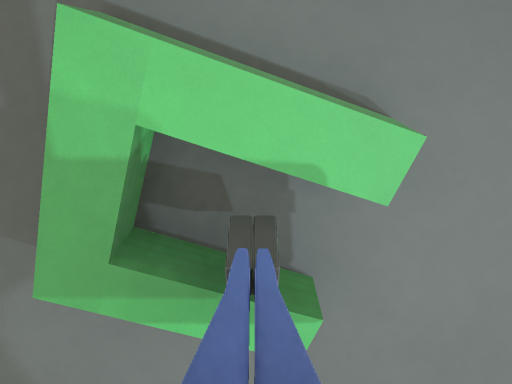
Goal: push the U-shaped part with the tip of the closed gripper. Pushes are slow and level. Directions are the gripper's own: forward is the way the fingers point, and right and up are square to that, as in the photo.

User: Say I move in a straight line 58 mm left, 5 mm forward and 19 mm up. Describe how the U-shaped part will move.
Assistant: It slides along with almost no turn.

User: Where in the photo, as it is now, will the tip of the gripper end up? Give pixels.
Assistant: [82, 178]

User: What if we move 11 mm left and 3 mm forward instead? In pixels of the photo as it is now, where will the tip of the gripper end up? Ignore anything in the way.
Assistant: [223, 223]

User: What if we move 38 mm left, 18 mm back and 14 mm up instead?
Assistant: [122, 237]
